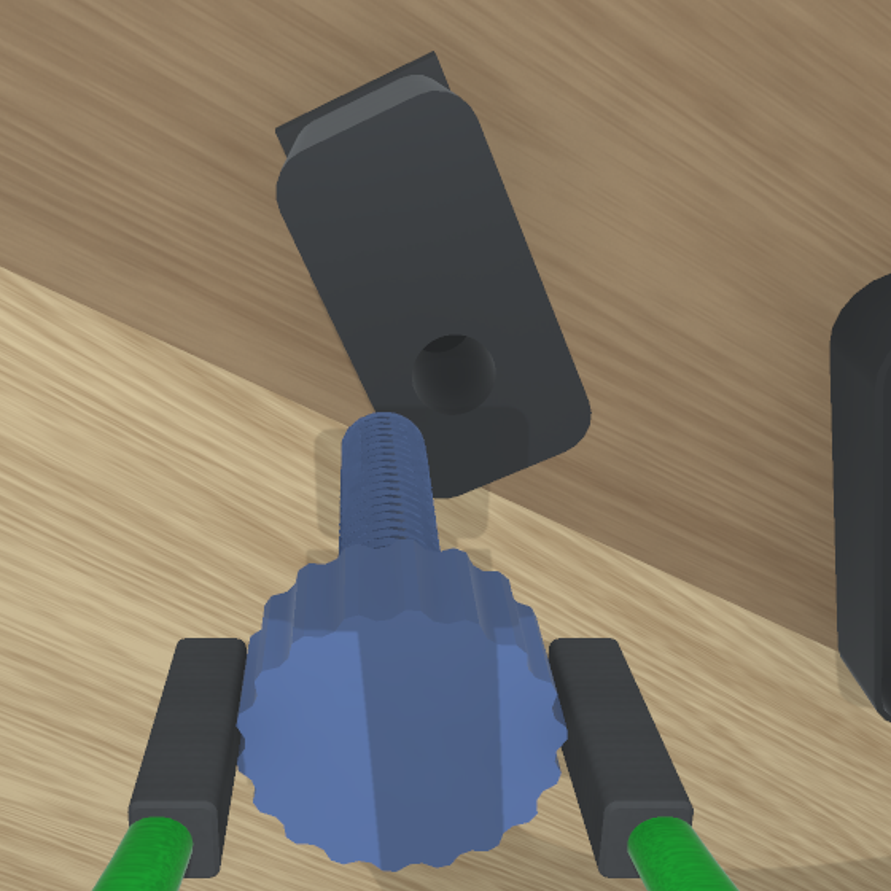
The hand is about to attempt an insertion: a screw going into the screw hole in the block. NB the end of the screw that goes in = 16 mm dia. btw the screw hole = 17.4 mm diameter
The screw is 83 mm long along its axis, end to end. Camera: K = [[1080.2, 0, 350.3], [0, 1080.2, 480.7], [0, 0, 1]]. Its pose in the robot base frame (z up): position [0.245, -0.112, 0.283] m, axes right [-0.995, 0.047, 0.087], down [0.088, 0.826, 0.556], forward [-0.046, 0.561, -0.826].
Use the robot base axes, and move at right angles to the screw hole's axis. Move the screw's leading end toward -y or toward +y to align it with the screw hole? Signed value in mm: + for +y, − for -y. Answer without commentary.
-4.2

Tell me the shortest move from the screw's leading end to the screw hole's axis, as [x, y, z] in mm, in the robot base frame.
[-15.6, -4.2, 0.4]

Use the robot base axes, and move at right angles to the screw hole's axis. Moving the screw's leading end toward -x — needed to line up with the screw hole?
Yes

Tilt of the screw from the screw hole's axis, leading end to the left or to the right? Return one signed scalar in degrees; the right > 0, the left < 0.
+1

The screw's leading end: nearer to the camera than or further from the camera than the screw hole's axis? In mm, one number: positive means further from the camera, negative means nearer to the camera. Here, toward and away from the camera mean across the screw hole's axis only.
+2.0

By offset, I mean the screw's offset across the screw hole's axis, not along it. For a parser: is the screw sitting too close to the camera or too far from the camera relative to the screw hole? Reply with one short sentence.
It is too far from the camera.

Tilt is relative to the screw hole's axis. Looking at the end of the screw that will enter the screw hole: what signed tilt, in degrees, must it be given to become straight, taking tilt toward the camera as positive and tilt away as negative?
-3°

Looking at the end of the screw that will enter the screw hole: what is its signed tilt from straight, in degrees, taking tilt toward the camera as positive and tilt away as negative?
3°

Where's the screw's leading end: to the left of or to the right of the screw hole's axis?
Left

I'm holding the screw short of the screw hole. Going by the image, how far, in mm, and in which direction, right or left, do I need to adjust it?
16.1 mm, right

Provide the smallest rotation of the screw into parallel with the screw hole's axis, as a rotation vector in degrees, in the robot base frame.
[4, 0, 0]

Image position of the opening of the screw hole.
(453, 375)

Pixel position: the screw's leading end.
(383, 449)

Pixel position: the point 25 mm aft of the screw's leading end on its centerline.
(387, 513)

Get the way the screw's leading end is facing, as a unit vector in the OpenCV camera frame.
[0.00, -0.45, 0.90]

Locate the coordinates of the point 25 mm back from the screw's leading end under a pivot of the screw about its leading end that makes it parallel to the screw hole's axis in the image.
(387, 504)

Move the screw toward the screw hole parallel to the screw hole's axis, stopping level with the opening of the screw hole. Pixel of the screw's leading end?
(379, 398)

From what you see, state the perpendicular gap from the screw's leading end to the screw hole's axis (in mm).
16.2 mm
